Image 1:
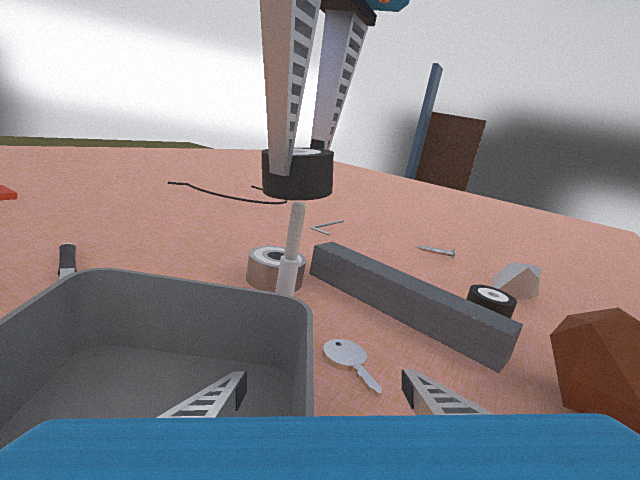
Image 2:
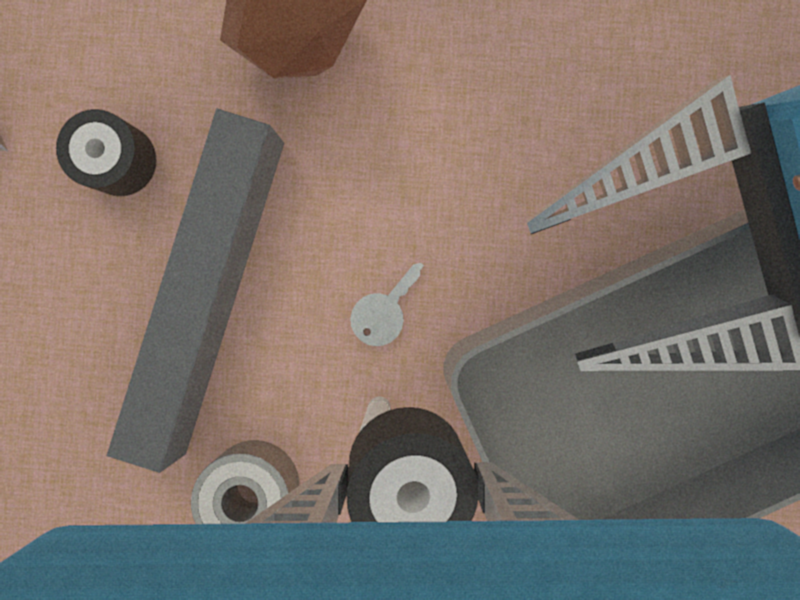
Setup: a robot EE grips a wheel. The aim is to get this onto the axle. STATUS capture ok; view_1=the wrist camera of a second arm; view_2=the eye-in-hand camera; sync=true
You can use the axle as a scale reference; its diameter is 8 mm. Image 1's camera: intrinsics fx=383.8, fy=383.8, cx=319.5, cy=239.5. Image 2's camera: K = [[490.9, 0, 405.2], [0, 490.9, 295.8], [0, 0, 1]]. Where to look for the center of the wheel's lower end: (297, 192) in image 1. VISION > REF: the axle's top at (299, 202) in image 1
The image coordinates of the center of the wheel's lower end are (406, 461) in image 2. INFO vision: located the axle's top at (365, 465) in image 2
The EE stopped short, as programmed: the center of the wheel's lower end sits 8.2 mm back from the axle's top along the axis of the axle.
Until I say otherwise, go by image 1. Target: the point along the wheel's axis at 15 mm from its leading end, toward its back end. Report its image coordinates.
(297, 162)
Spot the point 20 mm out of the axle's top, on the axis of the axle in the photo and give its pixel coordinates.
(305, 166)
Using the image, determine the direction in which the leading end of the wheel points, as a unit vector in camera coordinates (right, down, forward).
[-0.02, 0.94, 0.34]
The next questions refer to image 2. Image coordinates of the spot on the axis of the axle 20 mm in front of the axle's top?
(359, 489)
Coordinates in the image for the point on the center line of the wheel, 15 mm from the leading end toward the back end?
(411, 486)
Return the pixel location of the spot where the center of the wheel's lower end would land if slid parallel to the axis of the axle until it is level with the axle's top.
(406, 452)
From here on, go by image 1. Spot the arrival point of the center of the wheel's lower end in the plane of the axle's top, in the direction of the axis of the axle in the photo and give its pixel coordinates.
(295, 208)
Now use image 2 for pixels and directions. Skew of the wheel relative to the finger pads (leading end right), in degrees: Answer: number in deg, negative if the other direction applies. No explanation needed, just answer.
-5
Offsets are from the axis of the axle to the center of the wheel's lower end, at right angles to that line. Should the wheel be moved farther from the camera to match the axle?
Yes
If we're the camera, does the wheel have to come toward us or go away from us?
away from us
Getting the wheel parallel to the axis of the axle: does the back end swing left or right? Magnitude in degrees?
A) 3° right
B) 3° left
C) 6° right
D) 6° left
D
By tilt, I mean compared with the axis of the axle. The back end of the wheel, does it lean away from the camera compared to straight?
Yes
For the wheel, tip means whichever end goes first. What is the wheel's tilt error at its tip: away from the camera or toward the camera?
The tip is off by 7° toward the camera.
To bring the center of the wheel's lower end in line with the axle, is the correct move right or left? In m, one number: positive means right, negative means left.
-0.0127
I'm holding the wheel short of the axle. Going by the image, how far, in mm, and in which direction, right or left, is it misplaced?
12.7 mm, right
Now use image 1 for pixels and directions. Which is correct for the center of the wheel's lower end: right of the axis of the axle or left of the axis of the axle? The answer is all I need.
left
